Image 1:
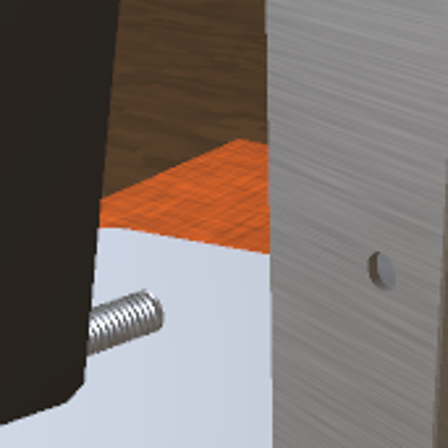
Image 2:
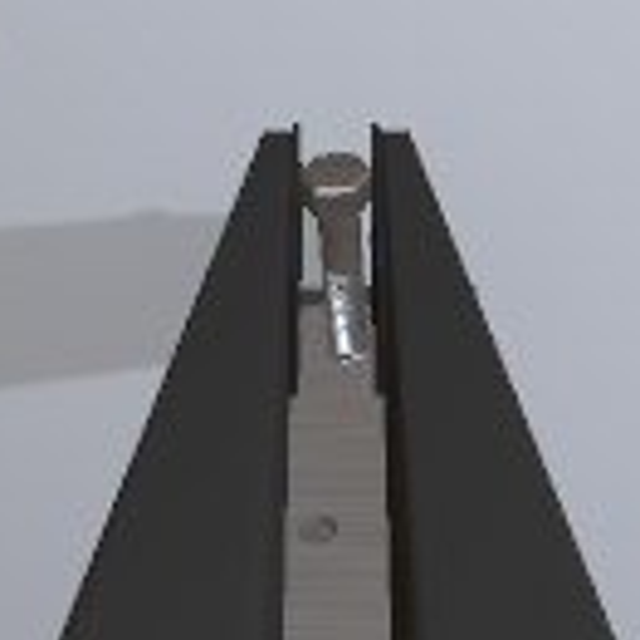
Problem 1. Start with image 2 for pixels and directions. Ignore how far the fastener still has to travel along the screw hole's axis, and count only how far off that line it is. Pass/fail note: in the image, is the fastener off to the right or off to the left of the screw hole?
Off to the right

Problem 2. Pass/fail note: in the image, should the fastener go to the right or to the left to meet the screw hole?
To the left

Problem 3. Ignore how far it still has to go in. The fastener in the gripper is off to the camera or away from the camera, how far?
To the camera, 3 mm.

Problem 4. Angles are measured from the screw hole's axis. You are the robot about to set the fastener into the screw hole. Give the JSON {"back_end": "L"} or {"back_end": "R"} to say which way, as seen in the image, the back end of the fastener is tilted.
{"back_end": "L"}

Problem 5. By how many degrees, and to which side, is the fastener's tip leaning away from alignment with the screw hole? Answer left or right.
2 degrees, right
